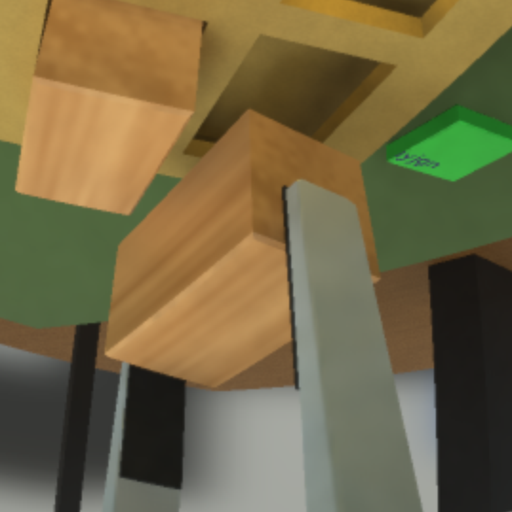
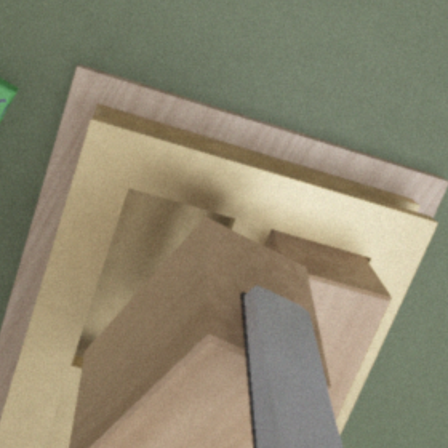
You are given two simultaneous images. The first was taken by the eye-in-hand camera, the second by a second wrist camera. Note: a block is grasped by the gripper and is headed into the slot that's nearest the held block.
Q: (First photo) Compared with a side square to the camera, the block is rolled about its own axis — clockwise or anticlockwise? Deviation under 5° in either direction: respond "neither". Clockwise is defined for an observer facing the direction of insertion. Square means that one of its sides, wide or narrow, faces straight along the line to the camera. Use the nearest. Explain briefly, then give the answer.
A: Across its leading end, its midline runs from (179, 184) to (278, 224)
Square to the camera, that would run from (171, 205) to (290, 204)
So it's rolled about 34° clockwise
Final answer: Clockwise

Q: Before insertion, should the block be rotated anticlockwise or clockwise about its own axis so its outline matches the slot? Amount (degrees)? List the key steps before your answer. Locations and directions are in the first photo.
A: Across its leading end, its midline runs from (179, 184) to (278, 224)
Matched to the slot, that would run from (173, 192) to (286, 216)
So it's rolled about 15° clockwise
Final answer: Anticlockwise, 15°

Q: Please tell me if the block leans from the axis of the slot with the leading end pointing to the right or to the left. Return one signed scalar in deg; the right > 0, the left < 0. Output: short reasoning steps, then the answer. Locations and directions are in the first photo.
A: Leading end at (230, 205)
30 mm back along its center line: (231, 325)
If it were straight, that would be at (223, 340)
The difference has a component of 8.1 px to the right
At about 5.23 px/mm, that's 8.1 / 5.23 = 1.5 mm
Its tail end leans asin(1.5 / 30) = 3° that way, so its leading end points to the left
Final answer: -3

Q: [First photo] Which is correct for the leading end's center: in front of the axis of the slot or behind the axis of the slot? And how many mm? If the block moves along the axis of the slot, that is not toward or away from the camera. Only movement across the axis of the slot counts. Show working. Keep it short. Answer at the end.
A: The first photo: leading end at (230, 205), slot at (278, 115)
The second photo: leading end at (189, 308), slot at (151, 294)
Let g be the gap along the axis, d the offset away from the first photo's camera, and s the offset to the right in the first photo
s ≈ -9.6 mm
In the first photo it looks 19.7 mm out along the axis: 0.87 g + 0.49 d + 0.02 s = 19.7
In the second photo it looks 3.1 mm out along the axis: 0.52 g - 0.85 d + 0.05 s = 3.1
Solving: g = 18.8 mm, d = 7.3 mm
Final answer: Behind, 7.3 mm

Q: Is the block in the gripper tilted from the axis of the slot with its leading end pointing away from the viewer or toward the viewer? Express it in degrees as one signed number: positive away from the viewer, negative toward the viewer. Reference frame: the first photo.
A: 18
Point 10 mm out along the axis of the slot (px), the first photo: (277, 156)
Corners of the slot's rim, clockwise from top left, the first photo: (259, 33), (398, 65), (291, 173), (181, 153)
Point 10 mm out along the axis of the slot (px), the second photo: (150, 315)
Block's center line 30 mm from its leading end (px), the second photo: (189, 433)
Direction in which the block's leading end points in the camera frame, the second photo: [0.00, -0.54, 0.84]
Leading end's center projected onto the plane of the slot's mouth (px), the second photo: (186, 268)
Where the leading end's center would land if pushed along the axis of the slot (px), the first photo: (234, 129)

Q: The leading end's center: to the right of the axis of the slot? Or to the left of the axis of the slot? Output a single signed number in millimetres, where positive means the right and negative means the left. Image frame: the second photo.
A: 9.6

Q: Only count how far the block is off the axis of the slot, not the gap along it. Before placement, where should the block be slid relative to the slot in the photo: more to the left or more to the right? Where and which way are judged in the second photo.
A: It should be slid more to the left.
